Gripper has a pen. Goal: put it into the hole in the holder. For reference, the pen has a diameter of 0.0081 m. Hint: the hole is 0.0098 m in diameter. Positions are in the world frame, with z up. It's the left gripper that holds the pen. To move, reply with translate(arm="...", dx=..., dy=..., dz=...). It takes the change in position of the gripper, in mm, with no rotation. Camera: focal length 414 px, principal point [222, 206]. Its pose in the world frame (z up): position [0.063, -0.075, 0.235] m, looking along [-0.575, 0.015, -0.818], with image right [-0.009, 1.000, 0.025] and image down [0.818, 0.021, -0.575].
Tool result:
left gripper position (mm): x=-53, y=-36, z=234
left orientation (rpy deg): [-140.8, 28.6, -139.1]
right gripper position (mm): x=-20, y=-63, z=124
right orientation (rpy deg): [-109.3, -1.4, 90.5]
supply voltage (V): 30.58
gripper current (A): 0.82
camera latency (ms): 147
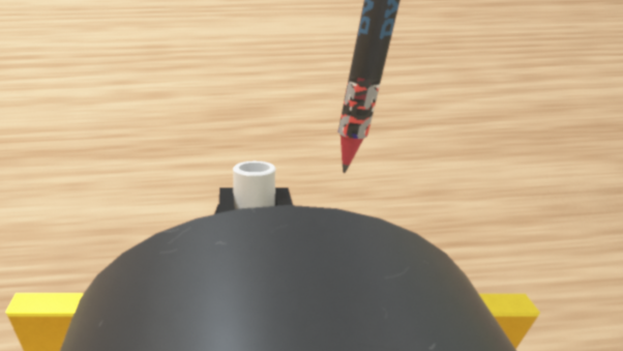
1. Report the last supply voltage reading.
30.58 V

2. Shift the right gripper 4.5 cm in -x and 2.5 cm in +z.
translate(arm="right", dx=-45, dy=0, dz=25)

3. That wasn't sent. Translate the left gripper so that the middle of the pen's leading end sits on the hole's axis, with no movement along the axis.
translate(arm="left", dx=-6, dy=-25, dz=-5)
